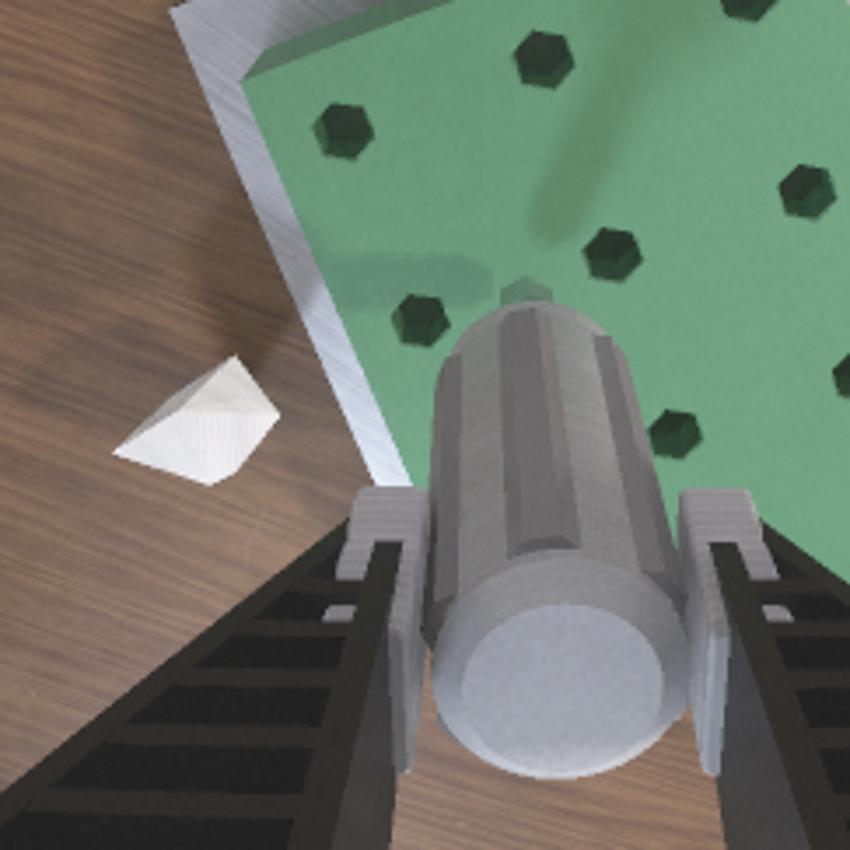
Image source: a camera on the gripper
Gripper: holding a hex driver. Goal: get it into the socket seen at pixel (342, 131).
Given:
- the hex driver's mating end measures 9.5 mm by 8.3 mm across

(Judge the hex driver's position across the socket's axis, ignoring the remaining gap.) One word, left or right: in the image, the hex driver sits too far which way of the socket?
right

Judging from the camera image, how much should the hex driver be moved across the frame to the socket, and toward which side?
32 mm toward the left

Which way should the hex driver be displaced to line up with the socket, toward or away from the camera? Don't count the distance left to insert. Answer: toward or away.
toward

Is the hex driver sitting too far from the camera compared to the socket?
Yes

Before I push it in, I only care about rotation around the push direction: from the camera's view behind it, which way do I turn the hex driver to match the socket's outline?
Counterclockwise

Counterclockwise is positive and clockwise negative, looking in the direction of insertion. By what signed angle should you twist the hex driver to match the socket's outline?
+20°

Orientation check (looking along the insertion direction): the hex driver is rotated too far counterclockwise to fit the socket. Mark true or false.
False
